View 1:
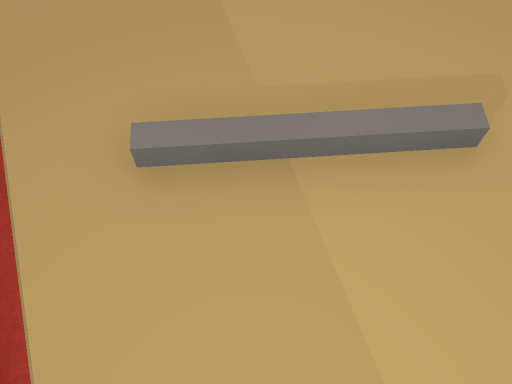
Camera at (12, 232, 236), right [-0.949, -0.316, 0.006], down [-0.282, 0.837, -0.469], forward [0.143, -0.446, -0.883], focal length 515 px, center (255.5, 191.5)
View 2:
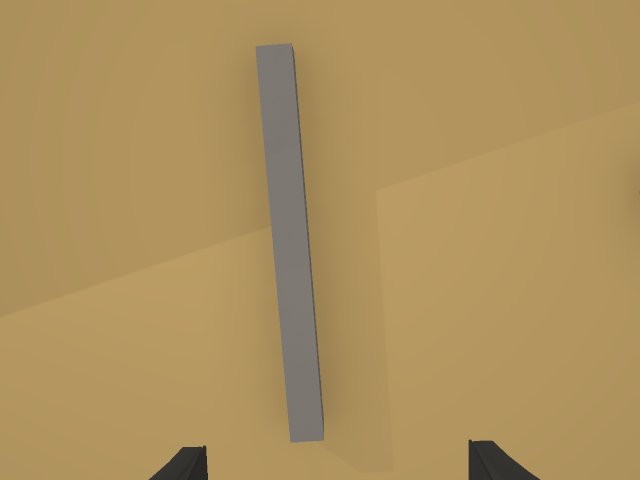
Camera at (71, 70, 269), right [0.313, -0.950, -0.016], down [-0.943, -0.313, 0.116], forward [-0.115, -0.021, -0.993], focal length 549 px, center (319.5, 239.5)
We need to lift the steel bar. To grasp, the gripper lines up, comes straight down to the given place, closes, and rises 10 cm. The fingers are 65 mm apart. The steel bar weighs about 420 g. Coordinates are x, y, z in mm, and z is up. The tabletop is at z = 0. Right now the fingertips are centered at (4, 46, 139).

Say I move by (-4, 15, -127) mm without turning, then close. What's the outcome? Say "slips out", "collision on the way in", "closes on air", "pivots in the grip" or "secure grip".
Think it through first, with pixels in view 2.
Open fingertips: (232, 325) and (368, 322)
Their height above the table: 12 mm
Way in: clear.
The fingers overlap it by 6 mm from their tips.
Width at the pads: 16 mm
Once gripped, the pads press on it head-on.
Weight: about 420 g
Center of mass: (292, 248), 36 mm horizontally from the middle of where it's gripped
The pads can hold that.
Answer: secure grip

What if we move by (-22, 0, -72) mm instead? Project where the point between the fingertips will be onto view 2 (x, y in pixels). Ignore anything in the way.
(316, 415)
